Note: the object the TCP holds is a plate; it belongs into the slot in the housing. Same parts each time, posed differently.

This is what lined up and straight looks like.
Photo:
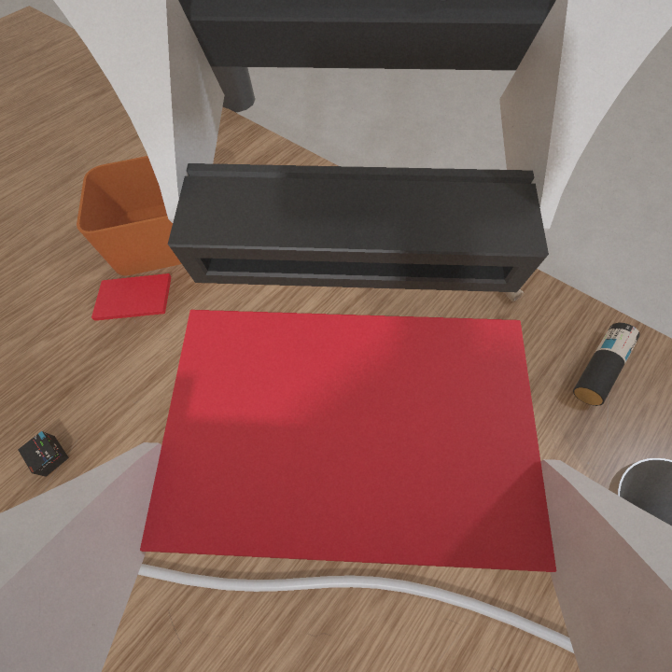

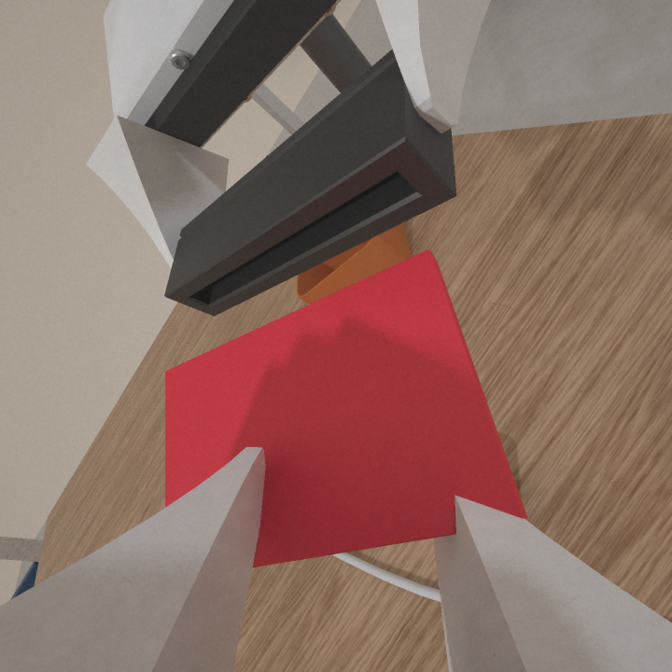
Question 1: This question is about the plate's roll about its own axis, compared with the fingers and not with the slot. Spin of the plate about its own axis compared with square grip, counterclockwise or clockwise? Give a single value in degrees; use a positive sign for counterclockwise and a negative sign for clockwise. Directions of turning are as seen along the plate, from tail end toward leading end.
28.5
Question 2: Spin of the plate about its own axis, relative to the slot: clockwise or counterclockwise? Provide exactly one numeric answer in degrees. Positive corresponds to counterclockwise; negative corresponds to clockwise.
-13.4
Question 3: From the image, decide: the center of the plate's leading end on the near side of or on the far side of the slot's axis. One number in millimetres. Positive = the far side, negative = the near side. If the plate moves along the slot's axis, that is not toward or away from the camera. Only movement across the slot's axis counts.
2.5

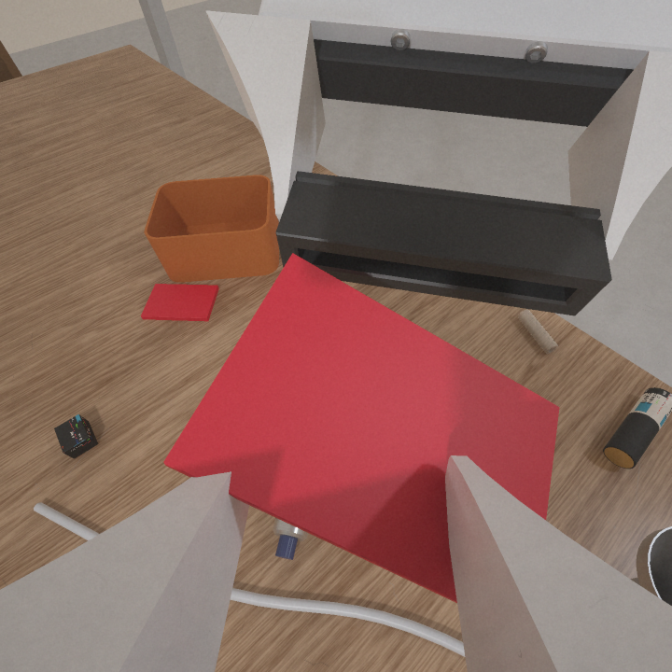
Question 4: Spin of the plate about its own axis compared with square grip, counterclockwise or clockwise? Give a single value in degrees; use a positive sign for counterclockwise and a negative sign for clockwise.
-21.5
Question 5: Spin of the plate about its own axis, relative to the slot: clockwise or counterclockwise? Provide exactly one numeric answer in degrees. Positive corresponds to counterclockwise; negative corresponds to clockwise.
-20.5
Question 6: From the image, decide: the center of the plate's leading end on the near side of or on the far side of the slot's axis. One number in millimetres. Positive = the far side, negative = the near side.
-3.8

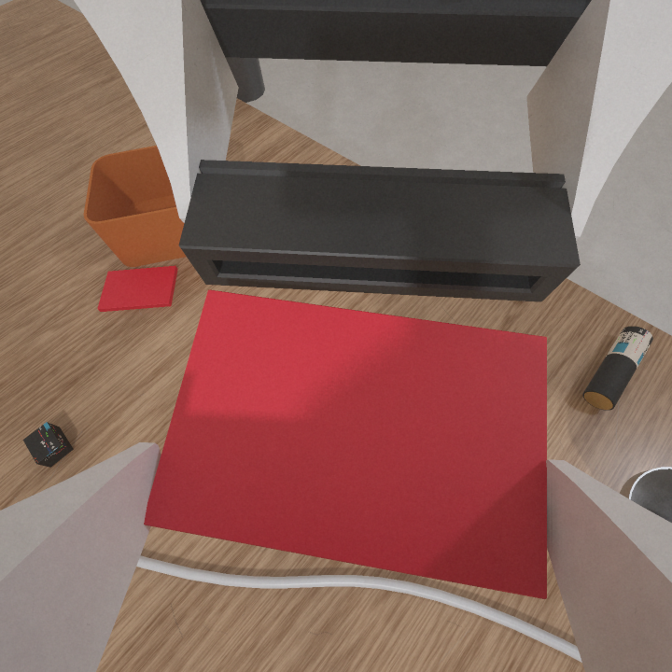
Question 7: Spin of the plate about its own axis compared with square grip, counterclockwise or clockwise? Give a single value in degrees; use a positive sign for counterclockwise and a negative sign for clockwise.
0.3
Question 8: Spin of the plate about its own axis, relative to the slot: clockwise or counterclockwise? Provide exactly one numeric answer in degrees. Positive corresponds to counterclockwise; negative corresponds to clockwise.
0.0
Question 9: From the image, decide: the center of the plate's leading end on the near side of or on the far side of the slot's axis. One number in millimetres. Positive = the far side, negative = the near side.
0.3
